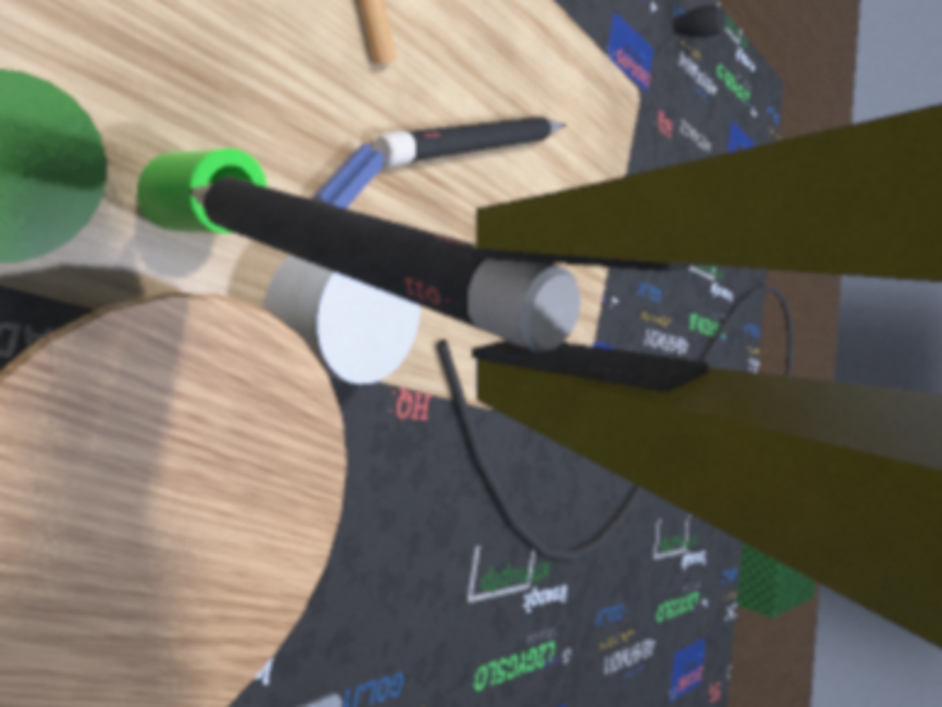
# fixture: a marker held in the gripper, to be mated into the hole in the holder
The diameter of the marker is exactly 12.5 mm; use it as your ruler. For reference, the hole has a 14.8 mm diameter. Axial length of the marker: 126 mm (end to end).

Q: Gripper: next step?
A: Tilt the marker's tail end 8° up in the image and 7° farther from the camera, pivoting on its leading end. Shift the marker 1.25 cm farther from the camera. Then push it straight in.

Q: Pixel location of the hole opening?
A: (231, 191)

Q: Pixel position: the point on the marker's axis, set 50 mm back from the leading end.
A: (286, 222)

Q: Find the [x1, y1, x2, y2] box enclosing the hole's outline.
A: [206, 164, 255, 218]

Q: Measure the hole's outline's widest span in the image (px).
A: 54 px

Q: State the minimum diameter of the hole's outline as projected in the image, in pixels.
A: 48 px

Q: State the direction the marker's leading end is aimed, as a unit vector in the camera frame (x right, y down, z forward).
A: [-0.69, -0.14, 0.71]

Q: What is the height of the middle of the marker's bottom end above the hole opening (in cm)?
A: 0.12 cm

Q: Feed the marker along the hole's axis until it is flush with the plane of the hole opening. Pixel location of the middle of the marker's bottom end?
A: (188, 190)
